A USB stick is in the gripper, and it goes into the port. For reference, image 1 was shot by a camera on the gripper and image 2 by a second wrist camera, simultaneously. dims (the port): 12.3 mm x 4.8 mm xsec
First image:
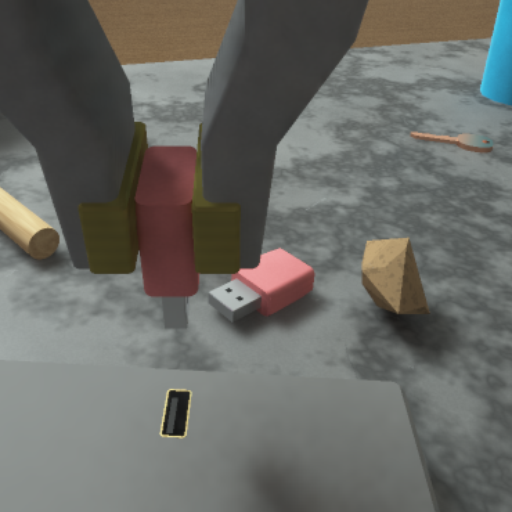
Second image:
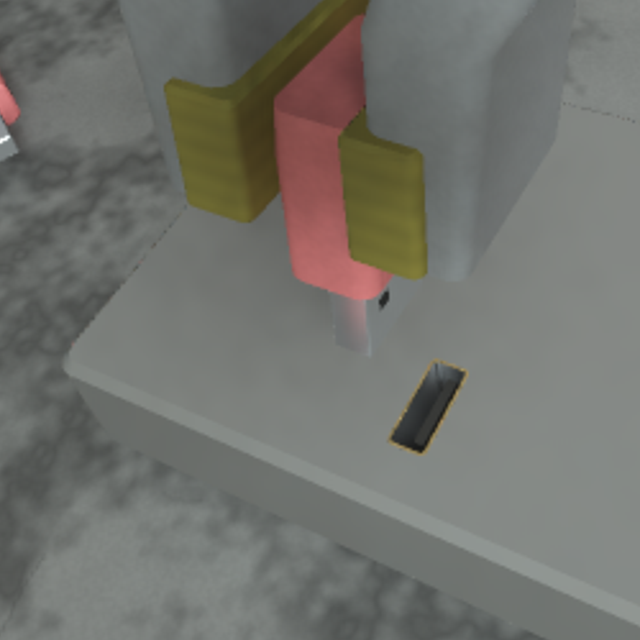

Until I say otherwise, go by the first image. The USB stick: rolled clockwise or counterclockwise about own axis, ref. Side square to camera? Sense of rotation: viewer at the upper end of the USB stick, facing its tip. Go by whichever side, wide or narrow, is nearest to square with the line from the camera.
clockwise
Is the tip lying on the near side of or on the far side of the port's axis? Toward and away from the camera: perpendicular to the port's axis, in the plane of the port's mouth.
far side
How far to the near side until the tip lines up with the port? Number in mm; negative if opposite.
3.8
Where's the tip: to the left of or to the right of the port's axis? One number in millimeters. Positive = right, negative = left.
0.4
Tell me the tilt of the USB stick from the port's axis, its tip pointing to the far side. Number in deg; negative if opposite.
9
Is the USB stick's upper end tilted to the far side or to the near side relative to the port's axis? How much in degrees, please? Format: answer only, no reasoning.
9° to the near side
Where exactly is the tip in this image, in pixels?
(178, 306)
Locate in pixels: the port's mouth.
(176, 412)
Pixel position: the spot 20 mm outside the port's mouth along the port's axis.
(176, 341)
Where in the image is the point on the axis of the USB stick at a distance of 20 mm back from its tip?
(172, 231)
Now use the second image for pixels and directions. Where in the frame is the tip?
(380, 313)
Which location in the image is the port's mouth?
(428, 405)
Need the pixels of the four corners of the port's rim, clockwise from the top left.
(434, 360), (466, 372), (422, 454), (389, 440)
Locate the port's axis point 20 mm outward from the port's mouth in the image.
(404, 315)
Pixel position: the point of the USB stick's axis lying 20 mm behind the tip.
(368, 174)
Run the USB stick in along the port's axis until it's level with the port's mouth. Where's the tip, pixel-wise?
(415, 431)
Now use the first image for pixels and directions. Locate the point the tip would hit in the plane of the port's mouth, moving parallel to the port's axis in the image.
(178, 398)
